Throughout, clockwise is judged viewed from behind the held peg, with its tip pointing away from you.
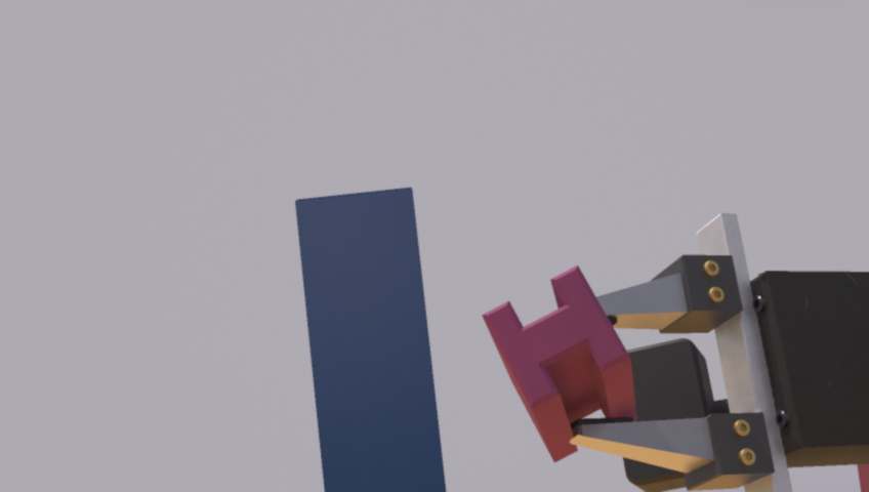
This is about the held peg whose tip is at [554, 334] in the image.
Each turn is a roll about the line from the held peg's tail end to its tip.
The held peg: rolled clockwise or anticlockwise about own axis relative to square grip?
clockwise
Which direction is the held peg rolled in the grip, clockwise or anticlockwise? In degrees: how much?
19.8° clockwise
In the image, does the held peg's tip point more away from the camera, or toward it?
toward
